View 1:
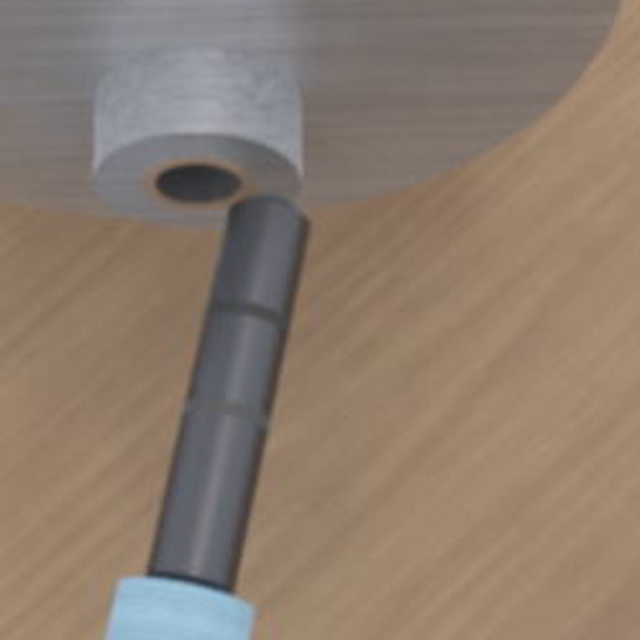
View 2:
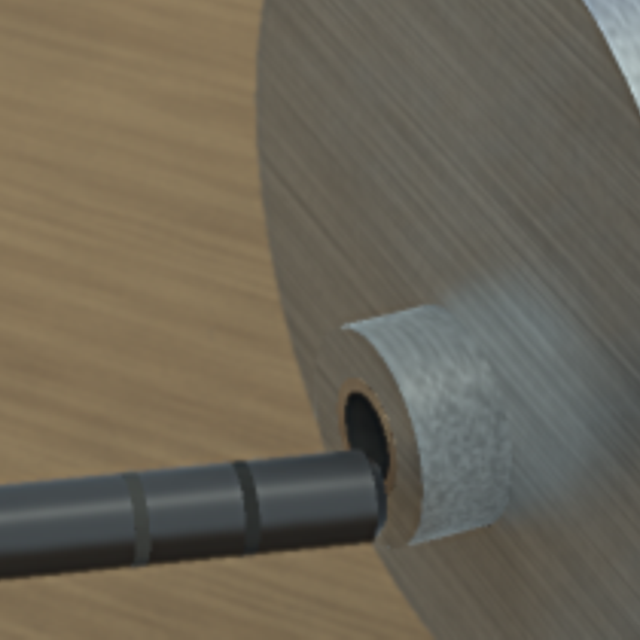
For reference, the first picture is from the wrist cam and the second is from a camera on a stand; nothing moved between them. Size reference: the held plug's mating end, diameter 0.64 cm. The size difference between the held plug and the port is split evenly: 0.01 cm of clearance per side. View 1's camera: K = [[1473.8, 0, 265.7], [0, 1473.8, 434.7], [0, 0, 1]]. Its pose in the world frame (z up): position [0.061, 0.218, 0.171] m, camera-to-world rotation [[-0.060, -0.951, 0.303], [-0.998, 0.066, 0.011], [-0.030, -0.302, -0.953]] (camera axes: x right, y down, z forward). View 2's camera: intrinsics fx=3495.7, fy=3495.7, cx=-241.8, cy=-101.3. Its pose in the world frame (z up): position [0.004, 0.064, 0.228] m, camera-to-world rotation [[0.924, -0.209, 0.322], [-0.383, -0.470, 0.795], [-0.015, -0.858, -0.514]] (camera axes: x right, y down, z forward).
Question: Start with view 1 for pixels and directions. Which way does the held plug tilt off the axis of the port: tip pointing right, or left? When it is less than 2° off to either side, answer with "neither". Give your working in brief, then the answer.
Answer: Tip at (272, 208)
30 mm back along its center line: (187, 597)
If it were straight, that would be at (276, 605)
The difference has a component of 89.9 px left
At about 14.57 px/mm, that's 89.9 / 14.57 = 6.2 mm
Its back end leans asin(6.2 / 30) = 12° that way, so its tip points right
So: Right
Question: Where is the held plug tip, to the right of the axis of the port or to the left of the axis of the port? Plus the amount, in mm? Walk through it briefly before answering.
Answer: Tip at (272, 208), port at (198, 184)
Gap along the axis ≈ 2.2 mm
Pushed straight in, it lands at (271, 182)
Its miss has a component of 73.8 px right
Scale that way ≈ 13.3 px/mm
Offset = 73.8 / 13.3 = 5.5 mm
So: Right, 5.5 mm
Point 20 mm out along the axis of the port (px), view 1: (196, 437)
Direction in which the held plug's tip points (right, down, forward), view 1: [0.20, -0.94, 0.29]
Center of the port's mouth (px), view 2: (367, 437)
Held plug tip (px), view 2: (377, 494)
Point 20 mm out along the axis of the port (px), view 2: (102, 505)
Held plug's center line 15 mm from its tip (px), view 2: (160, 516)
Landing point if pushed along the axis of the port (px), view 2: (406, 487)
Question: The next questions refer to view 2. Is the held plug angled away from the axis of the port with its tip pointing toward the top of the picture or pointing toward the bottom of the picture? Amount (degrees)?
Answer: Down, 8°
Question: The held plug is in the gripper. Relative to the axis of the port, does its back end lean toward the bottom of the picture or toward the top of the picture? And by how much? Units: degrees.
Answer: Up, 8°
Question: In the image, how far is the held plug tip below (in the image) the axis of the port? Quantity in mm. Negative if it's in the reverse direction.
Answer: 3.9
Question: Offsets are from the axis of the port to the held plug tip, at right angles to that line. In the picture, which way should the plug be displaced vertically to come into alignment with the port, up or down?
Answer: Up
